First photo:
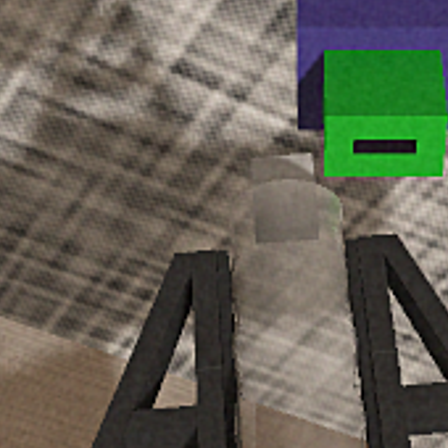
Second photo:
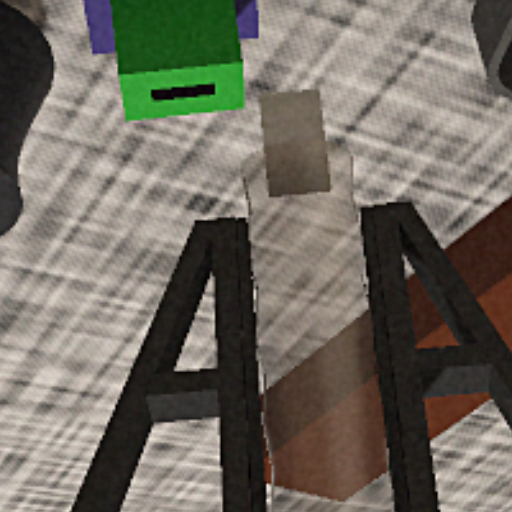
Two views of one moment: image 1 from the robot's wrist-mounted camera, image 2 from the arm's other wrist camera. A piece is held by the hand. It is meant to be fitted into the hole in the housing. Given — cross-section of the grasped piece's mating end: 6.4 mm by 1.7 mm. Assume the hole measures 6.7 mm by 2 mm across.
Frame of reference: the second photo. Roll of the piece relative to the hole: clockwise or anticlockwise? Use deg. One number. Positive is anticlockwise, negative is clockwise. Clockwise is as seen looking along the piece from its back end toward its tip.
3.3

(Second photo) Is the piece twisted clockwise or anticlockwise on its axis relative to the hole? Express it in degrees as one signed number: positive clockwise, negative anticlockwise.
-3.3

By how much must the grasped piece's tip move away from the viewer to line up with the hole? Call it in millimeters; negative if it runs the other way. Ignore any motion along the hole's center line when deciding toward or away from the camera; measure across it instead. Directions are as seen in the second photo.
-0.4

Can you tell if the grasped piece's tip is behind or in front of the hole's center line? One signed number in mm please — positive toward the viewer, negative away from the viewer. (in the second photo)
-0.4

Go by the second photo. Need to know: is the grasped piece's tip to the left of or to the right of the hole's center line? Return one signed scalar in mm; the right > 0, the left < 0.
10.9

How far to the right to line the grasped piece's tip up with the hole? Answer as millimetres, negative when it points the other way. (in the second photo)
-10.9

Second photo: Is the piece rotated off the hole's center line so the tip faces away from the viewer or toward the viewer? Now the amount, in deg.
0.7 degrees toward

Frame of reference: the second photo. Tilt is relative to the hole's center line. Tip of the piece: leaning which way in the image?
Right

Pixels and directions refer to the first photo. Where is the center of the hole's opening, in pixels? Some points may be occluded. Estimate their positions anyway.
(385, 147)

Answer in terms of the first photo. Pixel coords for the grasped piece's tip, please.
(282, 161)

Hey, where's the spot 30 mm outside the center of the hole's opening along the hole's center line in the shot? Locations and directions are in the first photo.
(398, 353)

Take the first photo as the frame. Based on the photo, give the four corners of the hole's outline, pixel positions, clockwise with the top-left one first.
(353, 139), (417, 139), (416, 154), (353, 154)

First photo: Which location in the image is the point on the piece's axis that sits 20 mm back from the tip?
(291, 293)

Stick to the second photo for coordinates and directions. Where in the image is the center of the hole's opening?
(183, 92)

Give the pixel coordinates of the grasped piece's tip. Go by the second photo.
(289, 96)

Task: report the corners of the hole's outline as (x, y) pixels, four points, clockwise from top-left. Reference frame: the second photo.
(150, 89), (214, 83), (215, 94), (152, 101)

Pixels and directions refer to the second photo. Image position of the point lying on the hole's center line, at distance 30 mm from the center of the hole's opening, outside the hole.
(217, 345)

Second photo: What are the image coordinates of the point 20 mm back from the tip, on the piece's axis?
(307, 262)

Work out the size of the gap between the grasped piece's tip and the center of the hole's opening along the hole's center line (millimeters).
2.1

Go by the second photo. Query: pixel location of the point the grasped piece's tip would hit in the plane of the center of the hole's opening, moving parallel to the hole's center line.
(286, 79)

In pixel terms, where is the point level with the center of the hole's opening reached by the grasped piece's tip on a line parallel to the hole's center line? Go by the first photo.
(282, 148)
